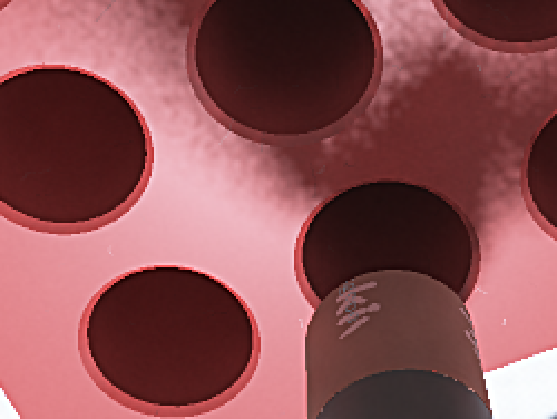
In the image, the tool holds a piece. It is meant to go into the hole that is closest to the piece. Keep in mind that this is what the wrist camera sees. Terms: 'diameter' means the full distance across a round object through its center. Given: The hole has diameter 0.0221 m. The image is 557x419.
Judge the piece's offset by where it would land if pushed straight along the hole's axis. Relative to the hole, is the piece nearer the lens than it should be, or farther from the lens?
Farther
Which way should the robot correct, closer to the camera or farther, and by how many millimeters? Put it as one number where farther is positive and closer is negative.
-5.7 mm
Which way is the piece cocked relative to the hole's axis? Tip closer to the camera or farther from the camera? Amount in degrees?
0°
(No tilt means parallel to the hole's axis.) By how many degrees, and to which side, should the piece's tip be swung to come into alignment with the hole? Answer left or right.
3 degrees, right
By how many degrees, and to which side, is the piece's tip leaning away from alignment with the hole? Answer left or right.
3 degrees, left
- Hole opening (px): [387, 260]
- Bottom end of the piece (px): [389, 340]
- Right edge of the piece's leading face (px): [473, 333]
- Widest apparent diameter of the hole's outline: 171 px
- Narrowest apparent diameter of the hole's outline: 146 px
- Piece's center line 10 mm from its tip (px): [396, 397]
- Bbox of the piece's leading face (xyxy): [305, 268, 473, 409]
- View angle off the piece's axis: 39°
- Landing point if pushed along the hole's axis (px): [387, 298]
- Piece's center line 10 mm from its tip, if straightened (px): [392, 397]
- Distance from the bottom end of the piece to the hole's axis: 5.7 mm
